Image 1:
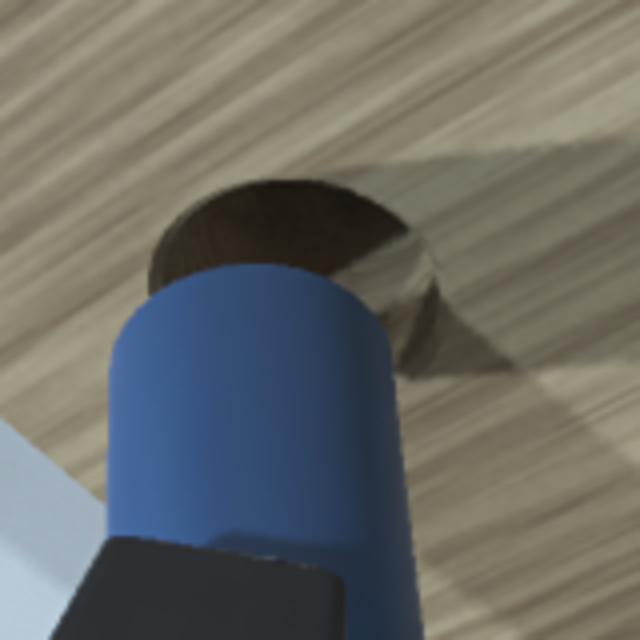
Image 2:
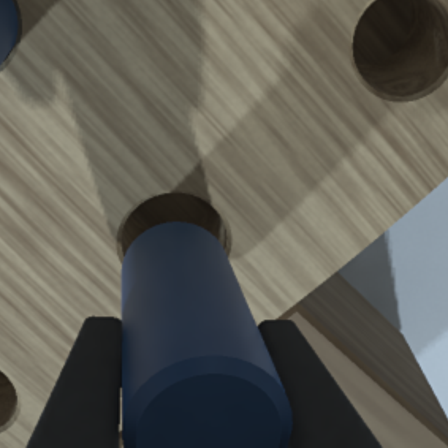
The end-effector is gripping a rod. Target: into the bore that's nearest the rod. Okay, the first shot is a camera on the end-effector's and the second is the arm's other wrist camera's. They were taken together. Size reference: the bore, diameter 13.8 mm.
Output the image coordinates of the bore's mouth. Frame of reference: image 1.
(298, 299)
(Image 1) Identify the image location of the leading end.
(250, 356)
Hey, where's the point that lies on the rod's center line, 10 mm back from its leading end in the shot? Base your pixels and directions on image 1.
(257, 514)
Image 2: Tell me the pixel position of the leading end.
(174, 270)
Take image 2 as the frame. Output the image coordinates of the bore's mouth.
(174, 243)
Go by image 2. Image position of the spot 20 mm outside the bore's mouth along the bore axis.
(182, 323)
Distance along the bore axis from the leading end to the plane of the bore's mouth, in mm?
4.4 mm
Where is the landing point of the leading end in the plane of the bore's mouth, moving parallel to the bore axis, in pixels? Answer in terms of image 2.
(173, 255)
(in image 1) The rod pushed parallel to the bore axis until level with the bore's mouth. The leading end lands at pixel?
(263, 295)
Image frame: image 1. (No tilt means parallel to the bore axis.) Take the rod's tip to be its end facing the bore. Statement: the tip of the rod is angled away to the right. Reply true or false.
false
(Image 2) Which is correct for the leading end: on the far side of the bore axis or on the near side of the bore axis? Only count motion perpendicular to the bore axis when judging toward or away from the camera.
Far side
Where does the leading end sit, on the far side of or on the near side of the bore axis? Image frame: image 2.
Far side
